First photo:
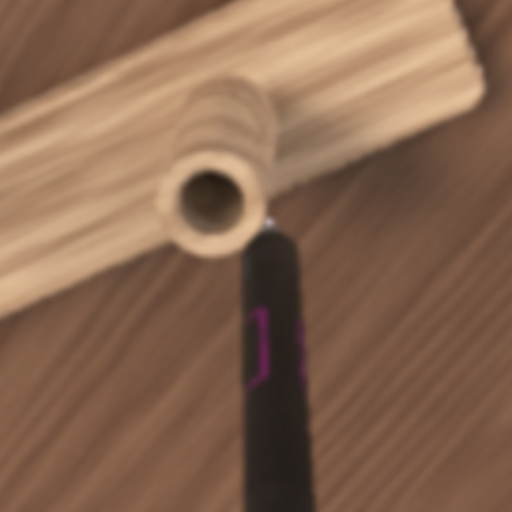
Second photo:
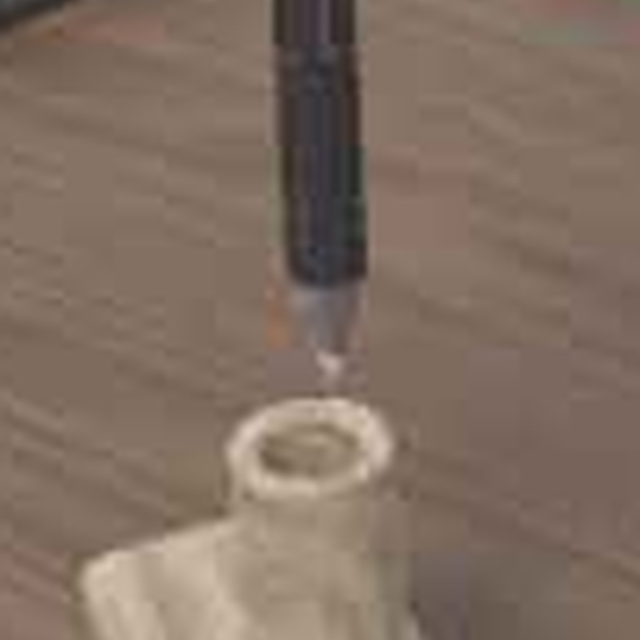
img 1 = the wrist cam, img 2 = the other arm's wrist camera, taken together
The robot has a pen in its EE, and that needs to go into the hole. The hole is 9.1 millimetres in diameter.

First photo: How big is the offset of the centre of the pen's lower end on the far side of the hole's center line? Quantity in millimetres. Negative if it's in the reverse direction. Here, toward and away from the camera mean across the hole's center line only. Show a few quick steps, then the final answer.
The first photo: leading end at [269, 222], hole at [211, 205]
The second photo: leading end at [333, 379], hole at [310, 443]
Let g be the gap along the axis, d the offset away from the first photo's camera, and s the offset to the right in the first photo
s ≈ 8.0 mm
In the first photo it looks 0.4 mm out along the axis: 0.38 g + 0.92 d - 0.04 s = 0.4
In the second photo it looks 5.4 mm out along the axis: 0.83 g - 0.17 d + 0.53 s = 5.4
Solving: g = 1.4 mm, d = 0.2 mm
=> +0.2
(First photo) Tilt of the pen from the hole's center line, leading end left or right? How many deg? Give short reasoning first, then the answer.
Leading end at [269, 222]
50 mm back along its center line: [275, 408]
If it were straight, that would be at [244, 401]
The difference has a component of 32.4 px right
At about 9.0 px/mm, that's 32.4 / 9.0 = 3.6 mm
Its back end leans asin(3.6 / 50) = 4° that way, so its leading end points left
=> Left, 4 degrees
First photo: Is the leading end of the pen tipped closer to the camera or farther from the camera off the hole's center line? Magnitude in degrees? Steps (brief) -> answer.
If it were straight, the pen would be seen about 23° from end-on
It's seen about 24° from end-on
Its back end leans 24 - 23 = 1° farther from the camera, so its leading end points closer to the camera
=> Closer, 1 degree
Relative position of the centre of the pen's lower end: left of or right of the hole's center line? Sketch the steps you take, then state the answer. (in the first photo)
Leading end at [269, 222], hole at [211, 205]
Gap along the axis ≈ 1.3 mm
Pushed straight in, it lands at [269, 218]
Its miss has a component of 59.8 px right
Scale that way ≈ 7.45 px/mm
Offset = 59.8 / 7.45 = 8.0 mm
=> Right
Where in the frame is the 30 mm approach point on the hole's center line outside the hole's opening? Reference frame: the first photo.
[190, 302]
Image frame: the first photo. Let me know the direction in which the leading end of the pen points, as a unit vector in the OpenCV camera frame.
[-0.02, -0.61, 0.80]
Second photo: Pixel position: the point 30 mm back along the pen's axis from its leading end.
[316, 72]
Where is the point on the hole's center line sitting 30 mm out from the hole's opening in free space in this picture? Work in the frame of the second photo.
[283, 142]
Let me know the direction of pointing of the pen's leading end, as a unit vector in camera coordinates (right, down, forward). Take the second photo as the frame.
[0.05, 0.97, 0.24]
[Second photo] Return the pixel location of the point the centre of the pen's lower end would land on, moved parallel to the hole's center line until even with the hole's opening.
[334, 392]
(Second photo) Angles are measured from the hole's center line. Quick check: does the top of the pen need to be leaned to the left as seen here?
Yes.
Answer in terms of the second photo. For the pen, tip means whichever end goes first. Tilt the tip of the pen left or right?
Right
